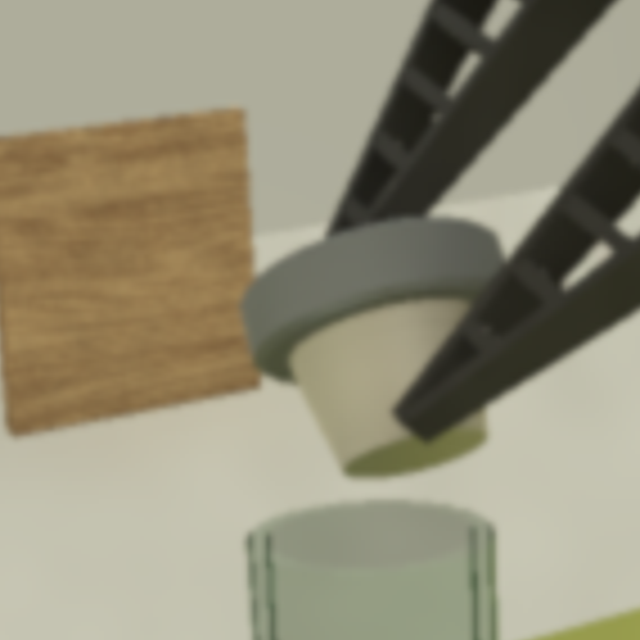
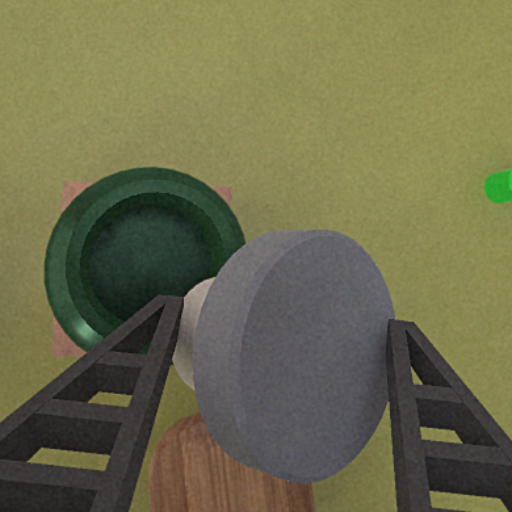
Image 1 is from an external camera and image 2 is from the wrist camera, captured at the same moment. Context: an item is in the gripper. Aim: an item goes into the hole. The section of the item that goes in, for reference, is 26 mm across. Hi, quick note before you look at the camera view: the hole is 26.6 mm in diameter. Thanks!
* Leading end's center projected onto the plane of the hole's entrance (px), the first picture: (416, 498)
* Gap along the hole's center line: 6.0 mm
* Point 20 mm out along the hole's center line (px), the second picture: (158, 260)
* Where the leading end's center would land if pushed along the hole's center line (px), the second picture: (213, 331)
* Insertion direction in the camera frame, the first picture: [0.07, 0.96, 0.26]
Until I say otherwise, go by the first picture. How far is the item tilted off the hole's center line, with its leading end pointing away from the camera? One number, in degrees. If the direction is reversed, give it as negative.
-29
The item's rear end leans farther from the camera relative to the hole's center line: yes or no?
Yes
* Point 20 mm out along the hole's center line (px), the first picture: (362, 379)
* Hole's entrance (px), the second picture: (154, 262)
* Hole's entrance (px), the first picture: (369, 534)
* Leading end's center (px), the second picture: (217, 334)
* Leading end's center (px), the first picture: (415, 454)
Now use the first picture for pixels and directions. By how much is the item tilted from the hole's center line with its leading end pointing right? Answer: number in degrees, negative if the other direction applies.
11
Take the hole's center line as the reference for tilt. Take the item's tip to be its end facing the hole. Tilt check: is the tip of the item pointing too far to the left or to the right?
right
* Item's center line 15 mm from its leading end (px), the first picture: (388, 349)
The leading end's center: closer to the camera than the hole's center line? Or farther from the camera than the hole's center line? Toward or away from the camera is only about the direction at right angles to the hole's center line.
Farther
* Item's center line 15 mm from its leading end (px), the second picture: (275, 343)
